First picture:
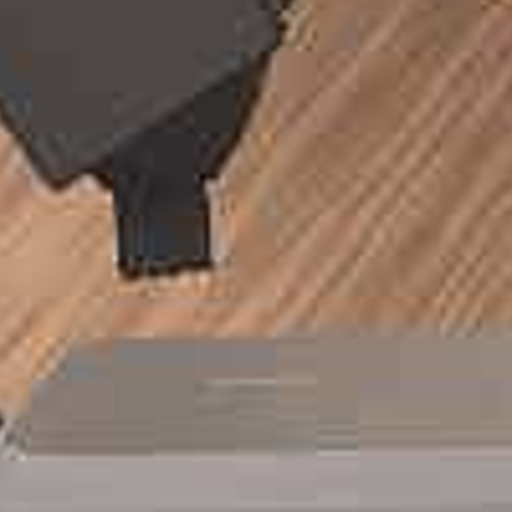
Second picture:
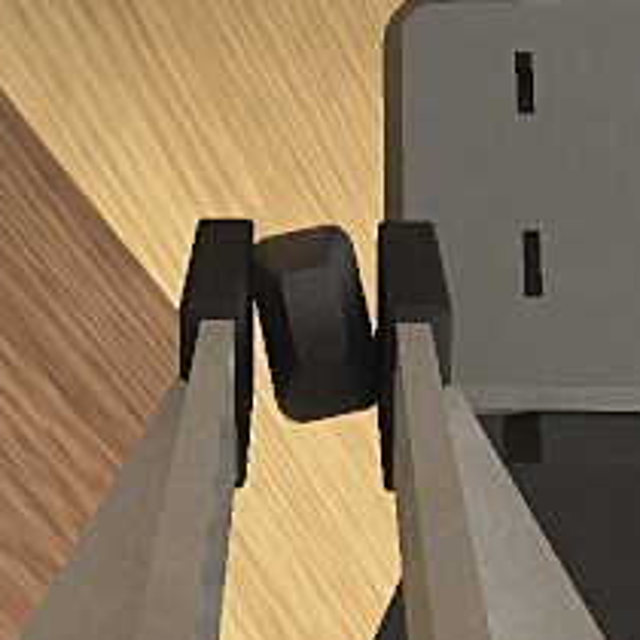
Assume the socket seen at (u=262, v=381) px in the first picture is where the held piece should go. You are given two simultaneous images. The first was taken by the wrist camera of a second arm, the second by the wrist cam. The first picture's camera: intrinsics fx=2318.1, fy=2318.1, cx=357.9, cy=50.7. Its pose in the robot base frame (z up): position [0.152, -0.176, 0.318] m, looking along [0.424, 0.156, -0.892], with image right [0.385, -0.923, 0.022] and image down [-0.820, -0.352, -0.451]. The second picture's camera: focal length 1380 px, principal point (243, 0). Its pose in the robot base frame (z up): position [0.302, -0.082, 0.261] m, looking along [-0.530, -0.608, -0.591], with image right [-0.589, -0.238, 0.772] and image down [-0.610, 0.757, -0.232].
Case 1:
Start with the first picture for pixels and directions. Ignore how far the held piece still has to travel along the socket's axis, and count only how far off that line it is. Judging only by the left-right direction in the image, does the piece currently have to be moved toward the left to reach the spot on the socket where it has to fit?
No
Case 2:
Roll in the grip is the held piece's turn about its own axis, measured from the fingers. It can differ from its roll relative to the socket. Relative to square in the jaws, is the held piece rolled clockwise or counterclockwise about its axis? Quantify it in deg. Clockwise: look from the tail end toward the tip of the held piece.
13 degrees counterclockwise
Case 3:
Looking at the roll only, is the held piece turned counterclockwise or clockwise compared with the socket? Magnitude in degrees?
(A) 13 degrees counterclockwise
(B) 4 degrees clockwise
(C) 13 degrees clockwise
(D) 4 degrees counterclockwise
A
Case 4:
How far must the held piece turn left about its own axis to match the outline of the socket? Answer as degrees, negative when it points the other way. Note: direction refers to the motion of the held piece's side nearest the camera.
13
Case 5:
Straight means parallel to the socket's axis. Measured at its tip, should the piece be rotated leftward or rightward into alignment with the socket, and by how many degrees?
Leftward, 3°
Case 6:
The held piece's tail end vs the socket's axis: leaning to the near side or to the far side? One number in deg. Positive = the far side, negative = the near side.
-5
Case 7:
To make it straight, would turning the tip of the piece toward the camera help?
Yes
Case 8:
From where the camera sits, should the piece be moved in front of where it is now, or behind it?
in front
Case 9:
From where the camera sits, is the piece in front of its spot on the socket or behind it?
behind
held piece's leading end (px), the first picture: (167, 274)
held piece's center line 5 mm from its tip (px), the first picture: (160, 201)
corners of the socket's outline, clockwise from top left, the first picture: (200, 378), (325, 376), (324, 383), (198, 386)
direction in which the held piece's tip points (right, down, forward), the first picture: [0.07, 0.98, 0.17]
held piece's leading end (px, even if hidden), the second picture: (315, 332)
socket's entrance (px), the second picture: (532, 263)
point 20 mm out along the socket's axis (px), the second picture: (543, 231)
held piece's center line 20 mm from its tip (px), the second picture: (315, 322)
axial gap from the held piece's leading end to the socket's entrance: 2.3 mm
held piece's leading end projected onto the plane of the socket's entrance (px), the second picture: (317, 334)
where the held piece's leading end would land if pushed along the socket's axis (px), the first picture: (168, 308)
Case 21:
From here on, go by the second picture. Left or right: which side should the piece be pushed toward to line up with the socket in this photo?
right
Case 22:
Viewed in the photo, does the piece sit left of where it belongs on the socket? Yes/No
Yes
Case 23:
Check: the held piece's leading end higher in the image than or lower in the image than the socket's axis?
lower
